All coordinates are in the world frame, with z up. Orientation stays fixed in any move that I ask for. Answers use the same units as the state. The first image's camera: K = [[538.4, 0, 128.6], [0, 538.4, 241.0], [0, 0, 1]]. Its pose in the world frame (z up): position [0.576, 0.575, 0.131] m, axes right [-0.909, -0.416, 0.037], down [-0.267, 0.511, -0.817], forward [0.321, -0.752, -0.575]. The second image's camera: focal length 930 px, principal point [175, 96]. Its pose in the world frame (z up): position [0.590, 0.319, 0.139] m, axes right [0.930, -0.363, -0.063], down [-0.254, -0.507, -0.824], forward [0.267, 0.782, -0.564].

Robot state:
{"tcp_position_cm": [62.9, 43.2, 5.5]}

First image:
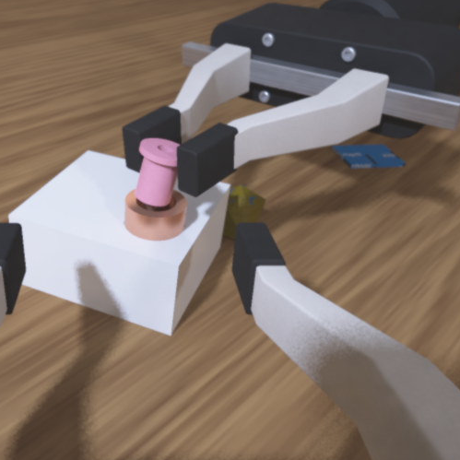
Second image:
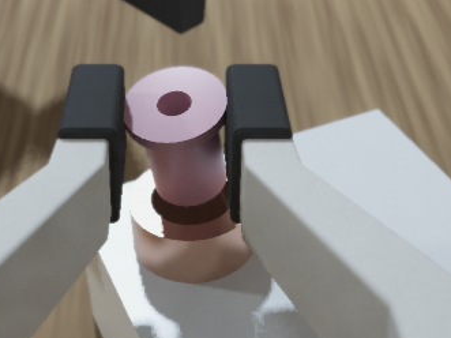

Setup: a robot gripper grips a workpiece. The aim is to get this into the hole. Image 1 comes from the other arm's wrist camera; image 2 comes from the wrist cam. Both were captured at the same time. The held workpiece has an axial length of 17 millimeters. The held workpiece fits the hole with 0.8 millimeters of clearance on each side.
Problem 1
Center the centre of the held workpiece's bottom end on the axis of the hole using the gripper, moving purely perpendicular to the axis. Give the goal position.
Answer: [62.8, 43.0, 5.5]
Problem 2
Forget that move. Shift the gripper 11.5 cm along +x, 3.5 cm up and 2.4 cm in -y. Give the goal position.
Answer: [74.4, 40.8, 9.0]
